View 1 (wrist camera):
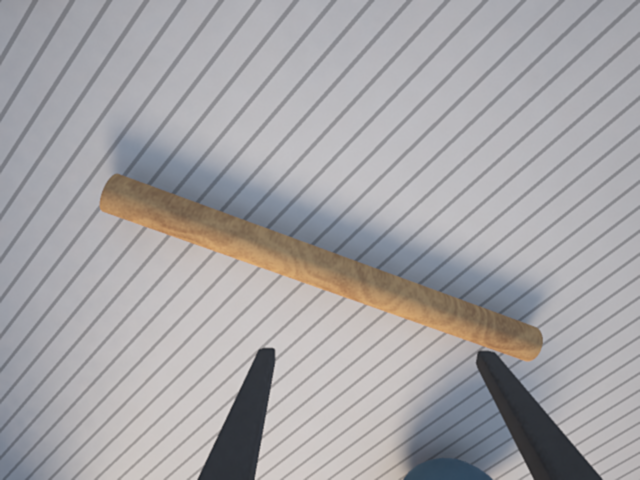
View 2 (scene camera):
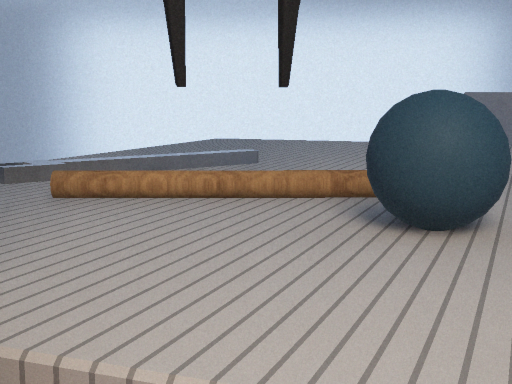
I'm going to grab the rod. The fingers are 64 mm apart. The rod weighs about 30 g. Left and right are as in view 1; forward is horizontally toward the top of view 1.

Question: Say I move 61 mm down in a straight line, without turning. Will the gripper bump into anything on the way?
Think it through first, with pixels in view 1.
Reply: Path of the gripper's tip: (375, 356) to (360, 271)
Height above the table: 70 mm to 9 mm
After 54 mm, a finger hits the rod at (288, 272).
Answer: Yes.
